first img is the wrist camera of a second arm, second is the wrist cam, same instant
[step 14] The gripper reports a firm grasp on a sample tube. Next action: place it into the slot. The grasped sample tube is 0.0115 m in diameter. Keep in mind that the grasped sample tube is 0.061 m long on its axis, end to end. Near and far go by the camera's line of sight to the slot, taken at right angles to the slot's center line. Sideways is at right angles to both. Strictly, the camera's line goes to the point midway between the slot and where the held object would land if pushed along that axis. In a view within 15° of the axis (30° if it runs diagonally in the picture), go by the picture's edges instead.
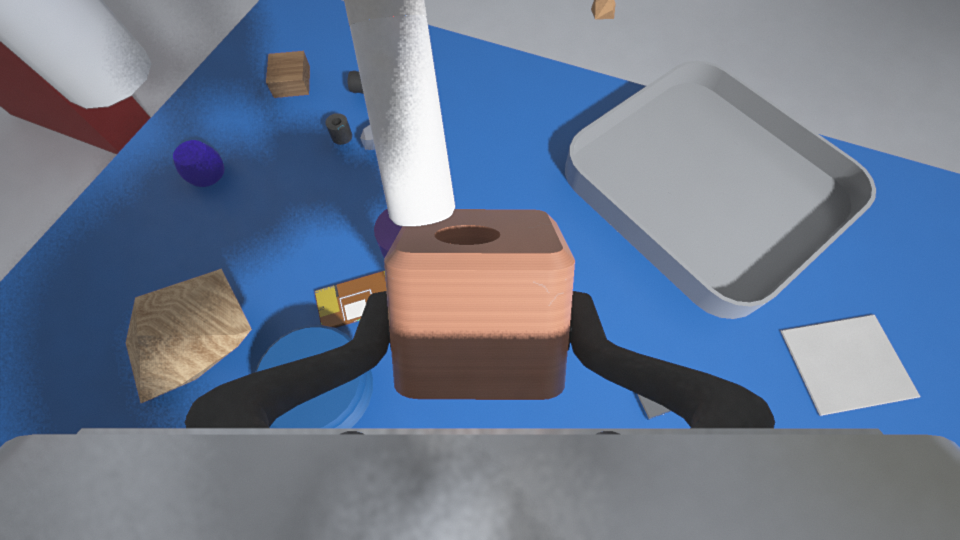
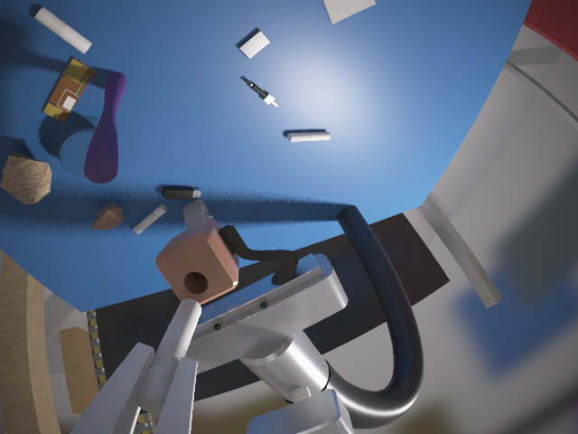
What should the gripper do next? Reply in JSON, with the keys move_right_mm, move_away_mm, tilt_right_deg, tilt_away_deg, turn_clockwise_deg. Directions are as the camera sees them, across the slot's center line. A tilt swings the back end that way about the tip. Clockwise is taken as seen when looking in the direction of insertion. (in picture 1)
{"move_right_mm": 8.0, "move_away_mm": 7.6, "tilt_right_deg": 7, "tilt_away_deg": 0, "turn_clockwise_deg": 0}
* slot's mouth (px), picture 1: [467, 234]
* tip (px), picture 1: [423, 216]
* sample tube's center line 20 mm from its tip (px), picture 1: [401, 95]
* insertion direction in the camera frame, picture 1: [0.00, 0.93, 0.37]
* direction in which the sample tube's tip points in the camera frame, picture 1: [0.13, 0.91, 0.38]
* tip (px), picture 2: [191, 306]
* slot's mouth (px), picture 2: [195, 283]
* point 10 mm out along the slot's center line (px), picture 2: [192, 292]
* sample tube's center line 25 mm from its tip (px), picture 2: [176, 340]
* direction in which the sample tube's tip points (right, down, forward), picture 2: [-0.03, -0.32, 0.95]
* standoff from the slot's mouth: 5.8 mm
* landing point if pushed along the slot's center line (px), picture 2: [193, 300]
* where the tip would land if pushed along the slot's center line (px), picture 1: [424, 248]
